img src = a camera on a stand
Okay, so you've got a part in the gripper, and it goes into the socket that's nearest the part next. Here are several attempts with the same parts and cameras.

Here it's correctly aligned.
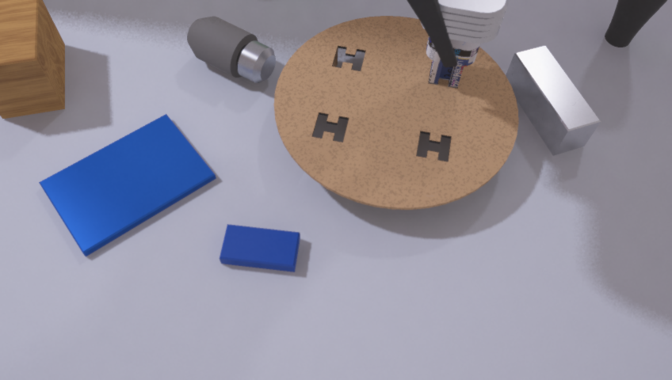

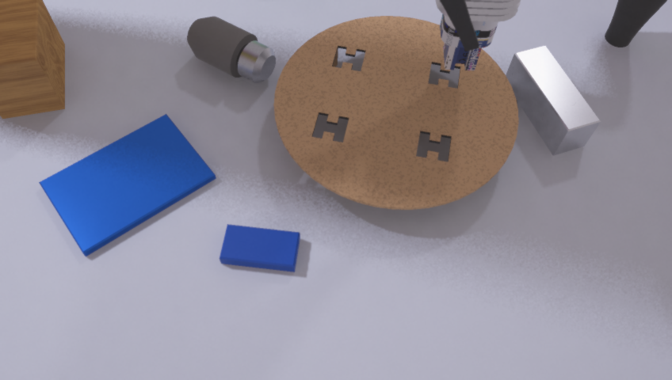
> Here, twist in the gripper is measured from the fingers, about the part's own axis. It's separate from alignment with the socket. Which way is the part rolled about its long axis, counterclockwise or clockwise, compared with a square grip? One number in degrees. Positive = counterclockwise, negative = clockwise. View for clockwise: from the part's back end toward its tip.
0.0

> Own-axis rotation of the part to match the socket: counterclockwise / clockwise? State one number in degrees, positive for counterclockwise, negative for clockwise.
-9.7

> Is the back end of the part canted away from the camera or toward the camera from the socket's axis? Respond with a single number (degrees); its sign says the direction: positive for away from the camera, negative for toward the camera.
0.3

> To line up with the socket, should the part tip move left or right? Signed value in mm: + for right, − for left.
-4

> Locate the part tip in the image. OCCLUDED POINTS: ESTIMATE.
(458, 59)

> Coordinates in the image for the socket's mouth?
(444, 74)

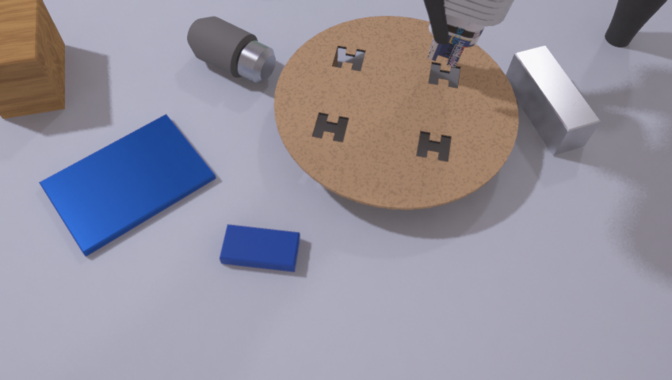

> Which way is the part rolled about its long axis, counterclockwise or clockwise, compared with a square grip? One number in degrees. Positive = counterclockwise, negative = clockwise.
14.3

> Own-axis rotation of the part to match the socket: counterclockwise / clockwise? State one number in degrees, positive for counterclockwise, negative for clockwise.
5.9

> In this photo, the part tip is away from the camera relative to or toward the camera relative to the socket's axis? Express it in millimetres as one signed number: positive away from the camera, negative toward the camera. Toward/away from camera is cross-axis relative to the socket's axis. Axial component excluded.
2

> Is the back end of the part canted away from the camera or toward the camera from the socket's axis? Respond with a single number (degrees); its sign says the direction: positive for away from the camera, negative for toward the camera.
-2.5

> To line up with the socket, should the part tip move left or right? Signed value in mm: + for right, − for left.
3

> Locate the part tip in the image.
(444, 52)

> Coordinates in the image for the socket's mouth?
(444, 74)

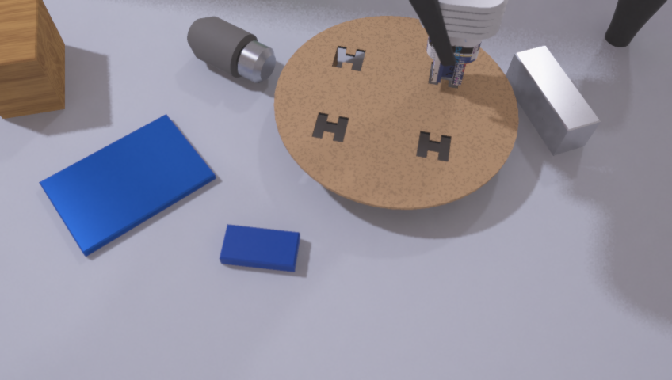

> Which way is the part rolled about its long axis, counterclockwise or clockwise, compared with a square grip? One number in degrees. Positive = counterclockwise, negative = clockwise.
6.1

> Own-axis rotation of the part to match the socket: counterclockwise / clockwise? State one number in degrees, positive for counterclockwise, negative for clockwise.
-2.2

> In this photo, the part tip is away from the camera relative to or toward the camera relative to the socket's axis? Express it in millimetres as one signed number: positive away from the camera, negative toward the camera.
-4

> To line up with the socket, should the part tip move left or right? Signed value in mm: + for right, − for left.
-1

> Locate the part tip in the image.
(446, 73)

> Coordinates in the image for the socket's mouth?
(444, 74)

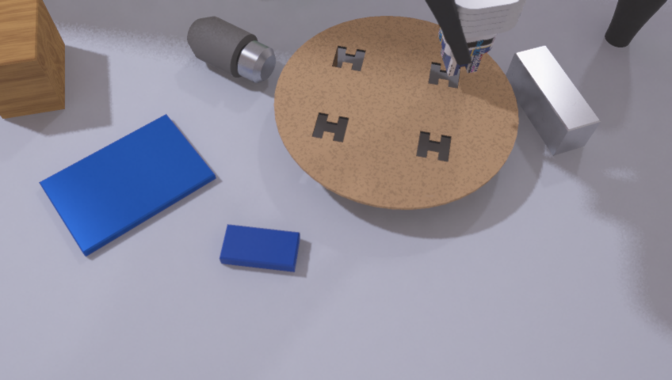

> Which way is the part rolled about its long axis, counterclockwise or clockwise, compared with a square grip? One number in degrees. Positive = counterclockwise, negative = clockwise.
23.2

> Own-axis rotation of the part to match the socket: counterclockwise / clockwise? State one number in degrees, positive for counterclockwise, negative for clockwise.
-23.3

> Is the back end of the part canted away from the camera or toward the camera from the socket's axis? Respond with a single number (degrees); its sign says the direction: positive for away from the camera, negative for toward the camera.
-6.0

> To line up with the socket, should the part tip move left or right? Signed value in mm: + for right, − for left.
-5

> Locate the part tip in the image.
(458, 63)

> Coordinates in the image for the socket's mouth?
(444, 74)

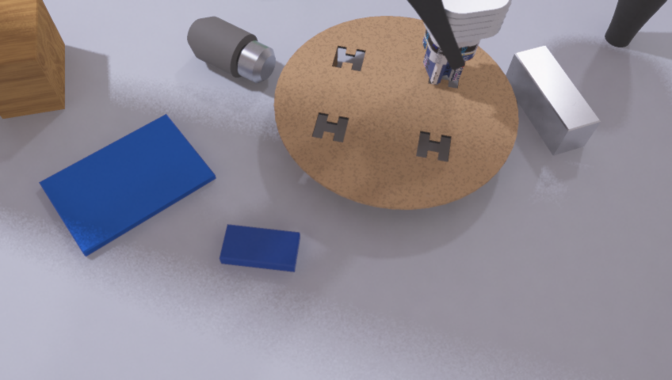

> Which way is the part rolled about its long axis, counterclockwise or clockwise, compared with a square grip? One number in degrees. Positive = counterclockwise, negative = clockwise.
11.2

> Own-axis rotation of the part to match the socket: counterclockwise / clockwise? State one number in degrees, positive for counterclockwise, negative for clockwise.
-26.1

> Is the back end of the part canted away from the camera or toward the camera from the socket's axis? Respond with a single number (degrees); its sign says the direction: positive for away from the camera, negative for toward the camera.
-1.4

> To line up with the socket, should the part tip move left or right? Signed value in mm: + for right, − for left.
2

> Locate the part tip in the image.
(440, 71)

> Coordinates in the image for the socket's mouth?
(444, 74)

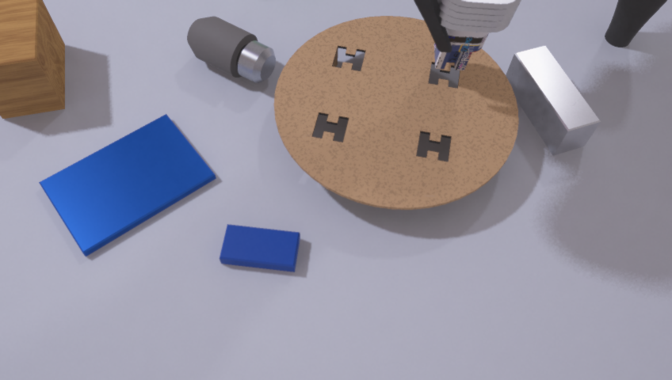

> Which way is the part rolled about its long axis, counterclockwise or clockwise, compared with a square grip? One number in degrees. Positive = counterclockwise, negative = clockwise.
30.7

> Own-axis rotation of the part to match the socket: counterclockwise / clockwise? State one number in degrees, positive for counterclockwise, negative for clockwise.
-10.9

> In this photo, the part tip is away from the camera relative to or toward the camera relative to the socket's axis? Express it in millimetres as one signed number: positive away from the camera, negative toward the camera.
3

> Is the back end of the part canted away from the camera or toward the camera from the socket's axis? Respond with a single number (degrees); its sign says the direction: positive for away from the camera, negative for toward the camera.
-5.2

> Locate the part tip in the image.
(448, 58)

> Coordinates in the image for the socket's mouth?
(444, 74)

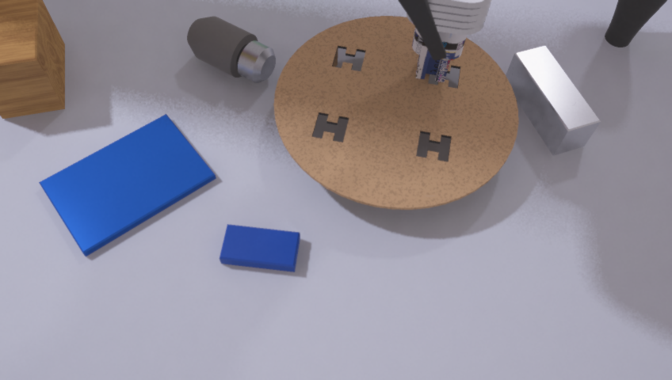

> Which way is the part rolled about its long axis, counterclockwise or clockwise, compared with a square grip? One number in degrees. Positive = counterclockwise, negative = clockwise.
-4.0

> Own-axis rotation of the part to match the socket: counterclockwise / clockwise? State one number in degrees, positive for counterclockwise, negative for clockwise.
-2.0

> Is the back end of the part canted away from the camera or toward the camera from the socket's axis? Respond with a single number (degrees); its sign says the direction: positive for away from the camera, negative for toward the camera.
2.3

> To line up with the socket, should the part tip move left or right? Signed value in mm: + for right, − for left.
7

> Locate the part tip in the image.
(430, 70)

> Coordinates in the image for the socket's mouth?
(444, 74)
